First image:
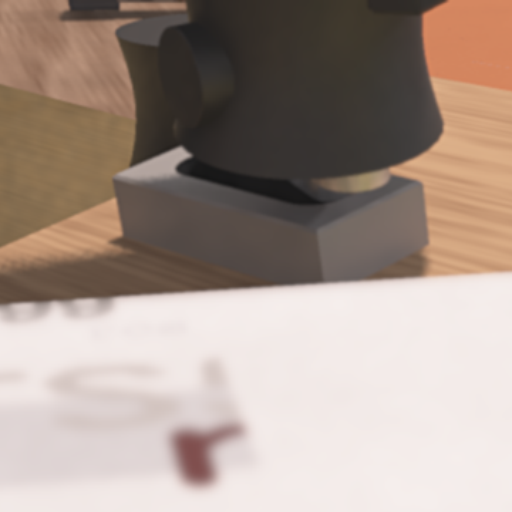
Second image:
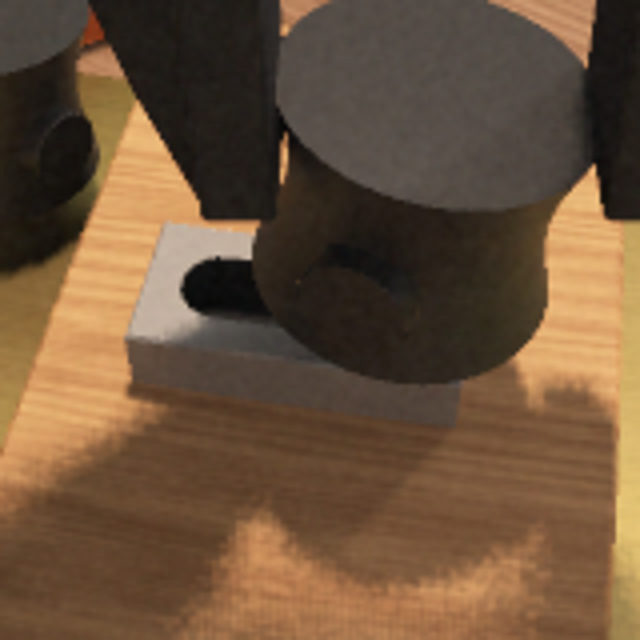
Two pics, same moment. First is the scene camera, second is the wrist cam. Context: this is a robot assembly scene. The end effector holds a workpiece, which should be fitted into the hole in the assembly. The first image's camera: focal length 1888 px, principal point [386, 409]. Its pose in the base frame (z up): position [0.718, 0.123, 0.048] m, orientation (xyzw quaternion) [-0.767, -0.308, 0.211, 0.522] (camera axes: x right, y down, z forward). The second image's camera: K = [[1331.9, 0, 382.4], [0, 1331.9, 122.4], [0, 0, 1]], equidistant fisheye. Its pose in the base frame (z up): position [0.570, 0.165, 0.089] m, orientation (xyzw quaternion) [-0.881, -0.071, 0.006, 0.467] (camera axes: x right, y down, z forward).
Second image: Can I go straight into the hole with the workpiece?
No. Tilt the workpiece's tail end 6° left, pivoting on its leading end. Turn it 15° counterclockwise, as seen from its tail end. Shift the workpiece 9.6 mm left and 2.4 mm to the far side. Then push it straight in.
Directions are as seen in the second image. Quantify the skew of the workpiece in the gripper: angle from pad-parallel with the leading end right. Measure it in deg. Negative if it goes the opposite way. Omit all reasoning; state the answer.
-8
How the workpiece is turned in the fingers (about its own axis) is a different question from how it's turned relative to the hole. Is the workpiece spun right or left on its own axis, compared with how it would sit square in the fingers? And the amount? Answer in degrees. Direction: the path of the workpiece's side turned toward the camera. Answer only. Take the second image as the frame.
23° left
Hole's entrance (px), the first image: [262, 177]
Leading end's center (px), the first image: [311, 183]
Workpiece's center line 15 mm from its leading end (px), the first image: [306, 60]
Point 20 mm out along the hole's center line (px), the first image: [238, 15]
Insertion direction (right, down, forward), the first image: [0.11, 0.88, 0.46]
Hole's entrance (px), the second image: [304, 298]
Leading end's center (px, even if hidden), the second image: [391, 309]
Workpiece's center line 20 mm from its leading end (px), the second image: [421, 179]
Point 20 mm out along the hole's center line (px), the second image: [303, 170]
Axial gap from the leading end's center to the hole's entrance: 1.4 mm
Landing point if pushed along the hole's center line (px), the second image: [391, 318]
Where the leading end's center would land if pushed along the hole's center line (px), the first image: [312, 194]
